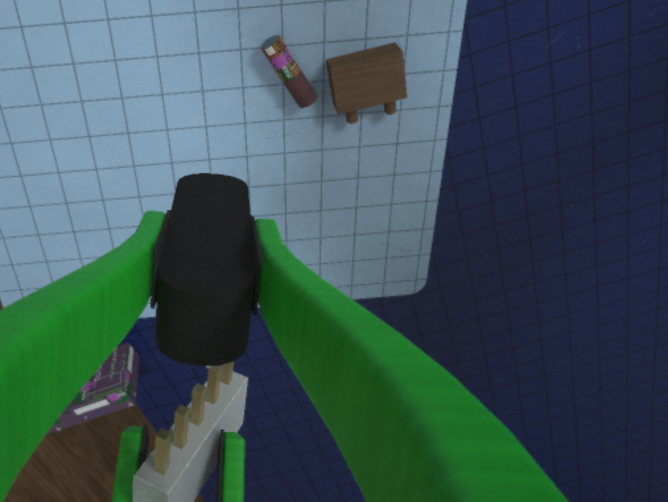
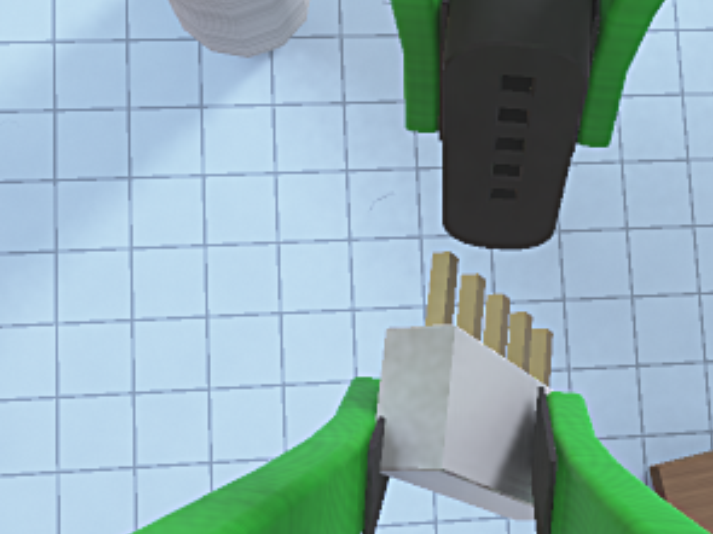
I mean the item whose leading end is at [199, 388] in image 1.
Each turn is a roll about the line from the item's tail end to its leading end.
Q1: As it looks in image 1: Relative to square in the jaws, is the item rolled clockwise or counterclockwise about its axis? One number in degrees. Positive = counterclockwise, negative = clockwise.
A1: -26.3

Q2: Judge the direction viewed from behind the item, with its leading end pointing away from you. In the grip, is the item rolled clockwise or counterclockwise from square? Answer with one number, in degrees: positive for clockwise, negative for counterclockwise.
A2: -26.3
